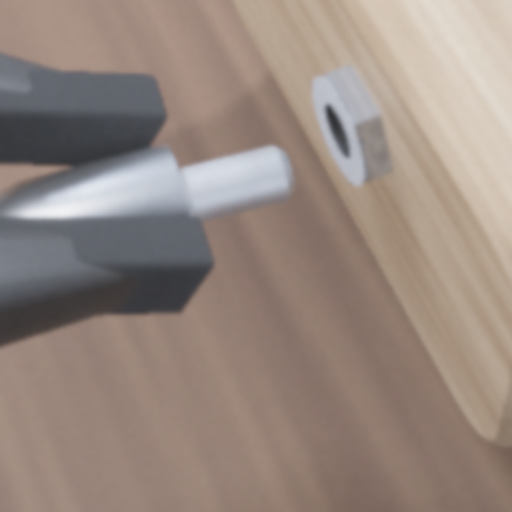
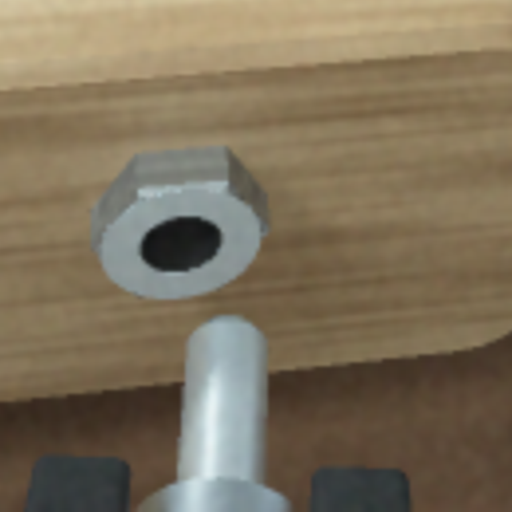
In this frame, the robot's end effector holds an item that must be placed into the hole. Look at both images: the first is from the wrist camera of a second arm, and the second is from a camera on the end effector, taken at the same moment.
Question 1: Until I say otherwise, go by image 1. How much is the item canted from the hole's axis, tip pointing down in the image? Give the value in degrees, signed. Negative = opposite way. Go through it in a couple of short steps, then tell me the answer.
Tip at (288, 171)
10 mm back along its center line: (189, 196)
If it were straight, that would be at (194, 207)
The difference has a component of 12.7 px up in the image
At about 10.46 px/mm, that's 12.7 / 10.46 = 1.2 mm
Its back end leans asin(1.2 / 10) = 7° that way, so its tip points down in the image
Answer: 7
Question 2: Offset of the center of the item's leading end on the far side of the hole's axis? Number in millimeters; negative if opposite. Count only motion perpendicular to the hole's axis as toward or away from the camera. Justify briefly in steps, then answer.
Image 1: tip at (288, 171), hole at (338, 131)
Image 2: tip at (228, 333), hole at (181, 244)
Let g be the gap along the axis, d the offset away from image 1's camera, and s the offset downward in image 1
s ≈ 1.9 mm
In image 1 it looks 5.9 mm out along the axis: 0.97 g + 0.26 d = 5.9
In image 2 it looks 2.9 mm across the axis (right is positive): -0.54 d + 0.84 s = 2.9
Solving: g = 6.7 mm, d = -2.4 mm
Answer: -2.4
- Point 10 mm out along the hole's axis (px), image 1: (246, 166)
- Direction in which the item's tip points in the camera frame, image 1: [0.97, -0.23, 0.12]
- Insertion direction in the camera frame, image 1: [0.92, -0.33, 0.20]
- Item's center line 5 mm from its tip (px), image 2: (224, 419)
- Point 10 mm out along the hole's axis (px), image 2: (188, 404)
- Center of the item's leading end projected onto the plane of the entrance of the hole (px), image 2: (221, 229)
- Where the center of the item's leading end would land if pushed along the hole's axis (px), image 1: (351, 146)
